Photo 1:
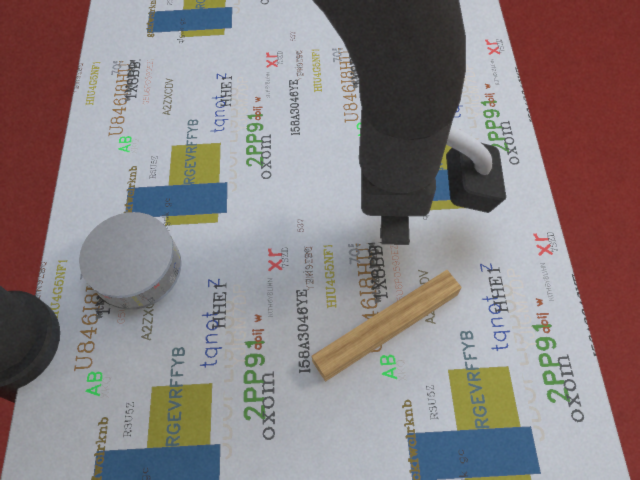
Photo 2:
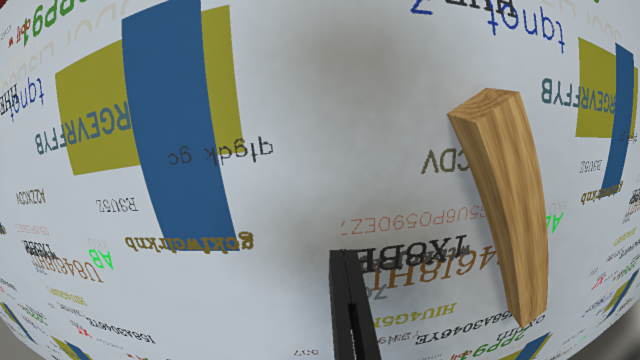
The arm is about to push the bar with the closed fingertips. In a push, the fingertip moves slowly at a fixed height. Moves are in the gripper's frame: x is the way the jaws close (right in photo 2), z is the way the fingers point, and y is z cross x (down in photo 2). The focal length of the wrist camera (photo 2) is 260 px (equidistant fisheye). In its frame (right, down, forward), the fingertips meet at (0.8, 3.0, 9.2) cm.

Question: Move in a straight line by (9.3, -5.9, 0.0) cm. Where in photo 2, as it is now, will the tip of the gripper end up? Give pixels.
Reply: (563, 120)

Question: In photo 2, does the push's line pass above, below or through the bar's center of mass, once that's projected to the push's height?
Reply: Above it

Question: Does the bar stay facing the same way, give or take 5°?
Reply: No

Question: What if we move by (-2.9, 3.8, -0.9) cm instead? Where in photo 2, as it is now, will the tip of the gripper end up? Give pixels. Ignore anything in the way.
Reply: (272, 340)

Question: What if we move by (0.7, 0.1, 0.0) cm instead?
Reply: (360, 264)

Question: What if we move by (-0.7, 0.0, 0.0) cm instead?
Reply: (323, 263)

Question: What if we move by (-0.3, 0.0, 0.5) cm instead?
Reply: (334, 255)
